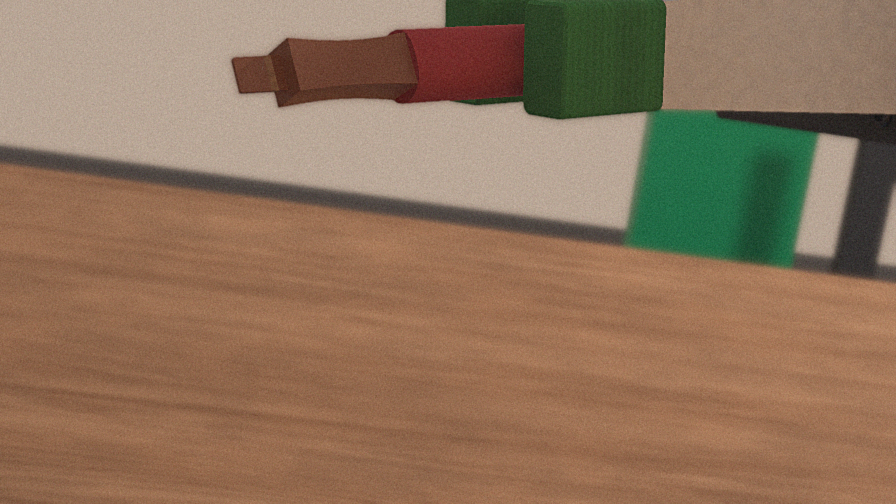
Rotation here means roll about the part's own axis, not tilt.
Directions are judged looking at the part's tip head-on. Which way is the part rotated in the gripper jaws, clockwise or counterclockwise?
Counterclockwise
